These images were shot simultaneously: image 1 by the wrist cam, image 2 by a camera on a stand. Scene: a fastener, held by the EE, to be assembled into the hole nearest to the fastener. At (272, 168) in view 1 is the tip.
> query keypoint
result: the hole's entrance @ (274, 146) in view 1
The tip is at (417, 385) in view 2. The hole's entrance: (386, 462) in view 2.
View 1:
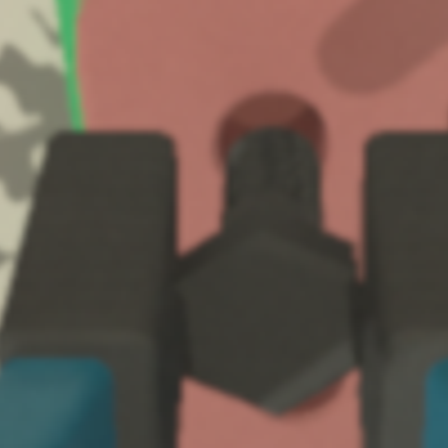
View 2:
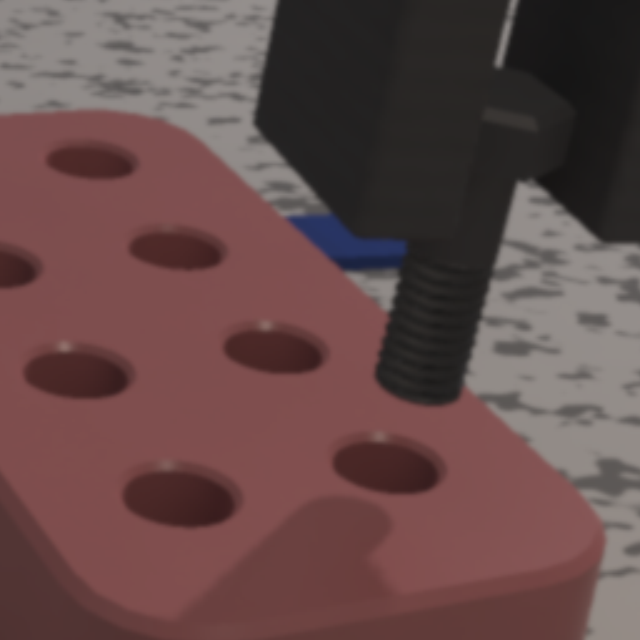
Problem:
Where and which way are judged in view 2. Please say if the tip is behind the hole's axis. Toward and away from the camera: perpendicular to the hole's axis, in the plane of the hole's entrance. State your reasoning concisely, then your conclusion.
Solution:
View 2: tip at (417, 385), hole at (386, 462)
View 1: tip at (272, 168), hole at (274, 146)
Let g be the gap along the axis, d the offset away from view 2's camera, and s the offset to the right in view 2
s ≈ 1.5 mm
In view 2 it looks 6.9 mm out along the axis: 0.87 g + 0.49 d = 6.9
In view 1 it looks -0.5 mm across the axis (right is positive): -0.62 d - 0.79 s = -0.5
Solving: g = 8.6 mm, d = -1.1 mm
So: no

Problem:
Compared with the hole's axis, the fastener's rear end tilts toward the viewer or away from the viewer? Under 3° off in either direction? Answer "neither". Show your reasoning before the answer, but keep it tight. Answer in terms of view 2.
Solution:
If it were straight, the fastener would be seen about 63° from end-on
It's seen about 65° from end-on
Its rear end leans 65 - 63 = 2° away from the viewer, so its tip points toward the viewer
So: neither

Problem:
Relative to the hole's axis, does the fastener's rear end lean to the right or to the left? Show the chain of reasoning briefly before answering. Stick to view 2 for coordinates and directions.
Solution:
Tip at (417, 385)
20 mm back along its center line: (472, 170)
If it were straight, that would be at (455, 169)
The difference has a component of 16.1 px to the right
At about 12.27 px/mm, that's 16.1 / 12.27 = 1.3 mm
Its rear end leans asin(1.3 / 20) = 4° that way, so its tip points to the left
So: right
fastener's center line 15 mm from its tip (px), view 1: (271, 251)
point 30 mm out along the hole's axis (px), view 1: (303, 313)
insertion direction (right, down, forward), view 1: [-0.08, -0.43, 0.90]
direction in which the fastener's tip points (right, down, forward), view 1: [-0.01, -0.43, 0.90]
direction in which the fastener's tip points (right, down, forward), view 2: [-0.22, 0.87, 0.44]
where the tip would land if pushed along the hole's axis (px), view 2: (402, 471)
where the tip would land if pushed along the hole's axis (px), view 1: (266, 128)
